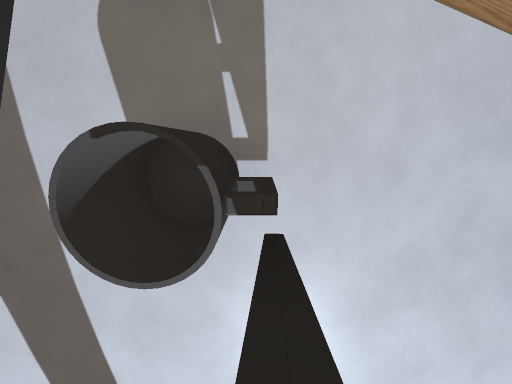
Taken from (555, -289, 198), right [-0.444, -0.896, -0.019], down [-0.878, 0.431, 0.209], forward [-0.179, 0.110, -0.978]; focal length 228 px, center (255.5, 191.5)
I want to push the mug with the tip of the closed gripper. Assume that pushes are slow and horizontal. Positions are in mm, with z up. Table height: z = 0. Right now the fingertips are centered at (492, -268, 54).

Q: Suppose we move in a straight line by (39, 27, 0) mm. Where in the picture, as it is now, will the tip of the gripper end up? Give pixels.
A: (210, 210)

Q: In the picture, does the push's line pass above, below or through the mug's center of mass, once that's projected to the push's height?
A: Through it

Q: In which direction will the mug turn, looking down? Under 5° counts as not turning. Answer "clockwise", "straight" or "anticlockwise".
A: straight
